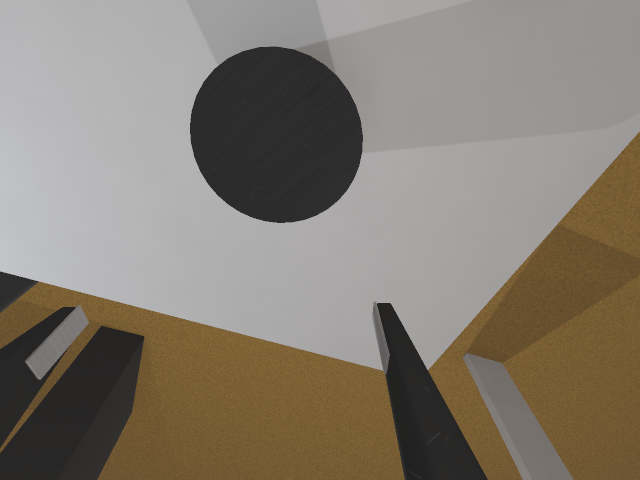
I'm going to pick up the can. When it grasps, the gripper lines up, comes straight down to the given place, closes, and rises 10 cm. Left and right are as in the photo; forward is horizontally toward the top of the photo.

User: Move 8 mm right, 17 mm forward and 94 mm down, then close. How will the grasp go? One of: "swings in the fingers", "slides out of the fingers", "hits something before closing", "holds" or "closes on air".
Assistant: holds

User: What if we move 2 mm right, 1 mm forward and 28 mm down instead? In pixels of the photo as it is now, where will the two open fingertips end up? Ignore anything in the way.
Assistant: (136, 261) and (367, 258)

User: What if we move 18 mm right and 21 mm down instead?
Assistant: (168, 273) and (410, 270)

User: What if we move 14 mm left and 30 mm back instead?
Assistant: (79, 376) and (328, 372)

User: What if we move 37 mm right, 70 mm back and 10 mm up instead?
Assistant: (228, 458) and (452, 454)
